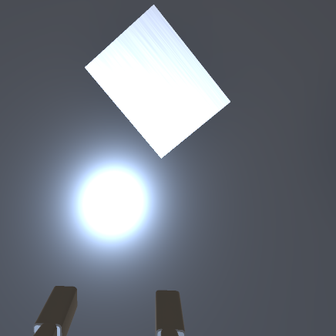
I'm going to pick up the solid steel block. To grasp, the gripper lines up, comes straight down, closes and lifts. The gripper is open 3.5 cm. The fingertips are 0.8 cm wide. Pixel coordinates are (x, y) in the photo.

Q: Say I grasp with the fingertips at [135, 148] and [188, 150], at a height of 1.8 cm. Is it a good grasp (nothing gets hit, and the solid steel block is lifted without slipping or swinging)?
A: No.
